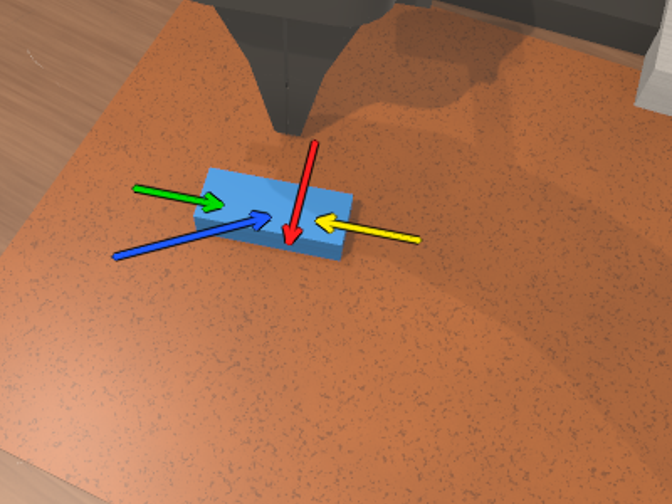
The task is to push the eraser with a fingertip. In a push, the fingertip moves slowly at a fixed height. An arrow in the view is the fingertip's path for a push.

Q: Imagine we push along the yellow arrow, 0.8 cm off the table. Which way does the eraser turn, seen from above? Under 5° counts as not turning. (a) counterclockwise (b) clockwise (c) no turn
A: c

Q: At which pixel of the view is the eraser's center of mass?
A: (274, 213)

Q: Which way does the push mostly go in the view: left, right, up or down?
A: left

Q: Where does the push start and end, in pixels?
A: From (418, 240) to (318, 220)
